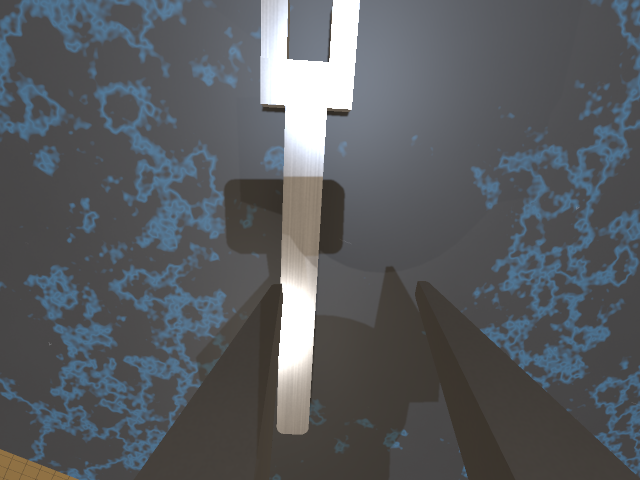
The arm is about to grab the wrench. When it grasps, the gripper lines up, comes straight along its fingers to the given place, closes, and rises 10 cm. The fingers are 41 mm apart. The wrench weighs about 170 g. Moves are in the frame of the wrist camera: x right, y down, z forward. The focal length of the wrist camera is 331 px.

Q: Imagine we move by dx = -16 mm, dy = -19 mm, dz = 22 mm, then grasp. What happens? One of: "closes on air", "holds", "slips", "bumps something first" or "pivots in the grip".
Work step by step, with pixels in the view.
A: Open fingertips: (245, 230) and (355, 228)
Their height above the table: 6 mm
Way in: clear.
The fingers overlap it by 4 mm from their tips.
Width at the pads: 13 mm
Once gripped, the pads press on it head-on.
Weight: about 170 g
Center of mass: (301, 230)
The pads can hold that.
Answer: holds
